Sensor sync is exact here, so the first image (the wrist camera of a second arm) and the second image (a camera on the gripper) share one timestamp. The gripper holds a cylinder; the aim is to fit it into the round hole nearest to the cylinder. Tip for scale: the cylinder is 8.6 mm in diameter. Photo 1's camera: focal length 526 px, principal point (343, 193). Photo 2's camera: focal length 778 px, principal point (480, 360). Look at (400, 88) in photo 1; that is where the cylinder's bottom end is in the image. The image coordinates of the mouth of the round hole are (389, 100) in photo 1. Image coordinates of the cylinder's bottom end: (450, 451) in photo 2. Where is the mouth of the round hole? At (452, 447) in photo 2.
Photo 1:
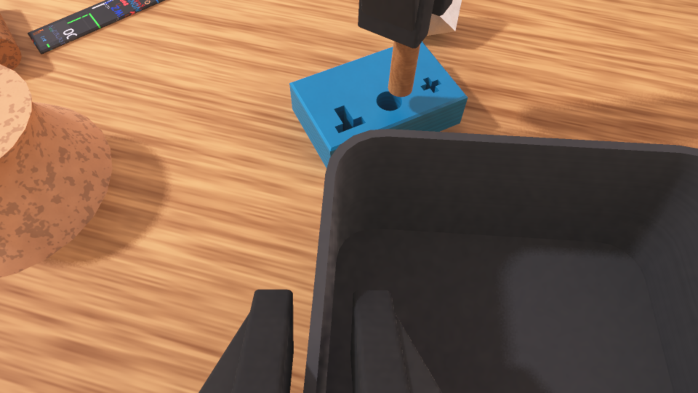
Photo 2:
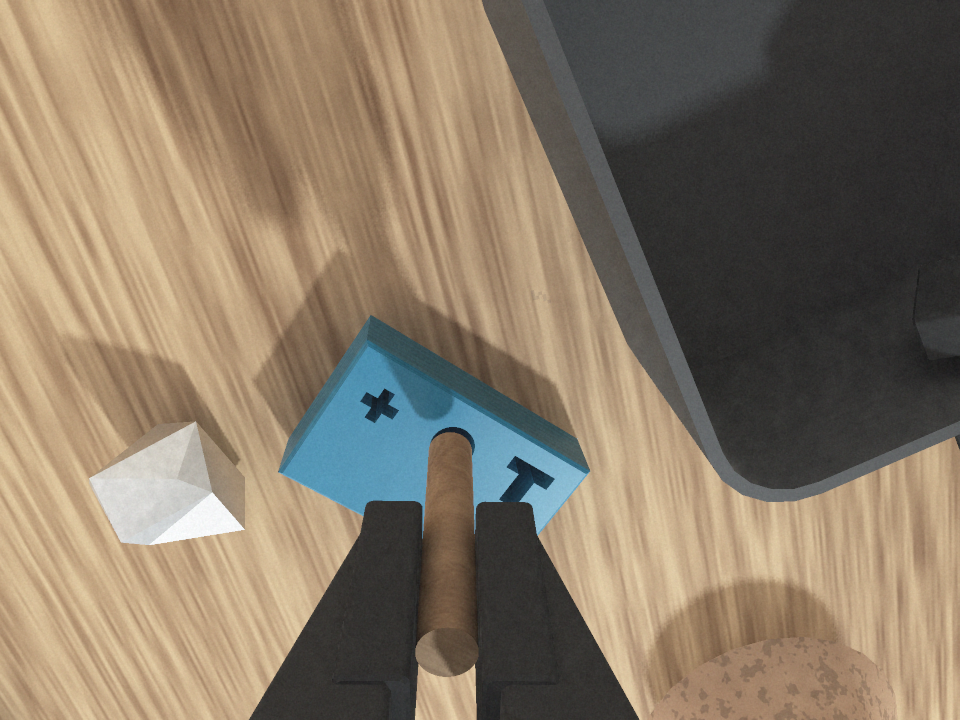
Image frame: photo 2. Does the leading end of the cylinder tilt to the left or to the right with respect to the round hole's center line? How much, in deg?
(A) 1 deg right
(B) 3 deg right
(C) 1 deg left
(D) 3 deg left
B
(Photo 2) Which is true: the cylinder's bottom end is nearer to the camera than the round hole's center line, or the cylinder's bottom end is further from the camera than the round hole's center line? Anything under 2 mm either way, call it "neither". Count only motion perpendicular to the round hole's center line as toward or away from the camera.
Nearer
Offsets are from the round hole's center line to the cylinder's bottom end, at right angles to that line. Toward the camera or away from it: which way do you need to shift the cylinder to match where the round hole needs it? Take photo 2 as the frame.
Away
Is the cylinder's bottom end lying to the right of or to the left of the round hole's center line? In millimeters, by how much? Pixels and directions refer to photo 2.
0.5 mm left
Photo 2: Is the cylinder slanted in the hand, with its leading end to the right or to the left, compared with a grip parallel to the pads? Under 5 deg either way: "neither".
neither
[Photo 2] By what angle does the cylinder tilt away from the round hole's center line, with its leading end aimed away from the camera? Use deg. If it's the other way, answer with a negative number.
0
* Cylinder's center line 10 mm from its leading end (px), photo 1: (403, 66)
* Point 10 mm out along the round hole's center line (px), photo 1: (391, 81)
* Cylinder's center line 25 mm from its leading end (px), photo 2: (449, 524)
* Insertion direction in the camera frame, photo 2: [-0.08, -0.38, 0.92]
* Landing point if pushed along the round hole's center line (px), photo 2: (448, 433)
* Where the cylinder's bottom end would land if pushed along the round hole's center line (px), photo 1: (398, 102)
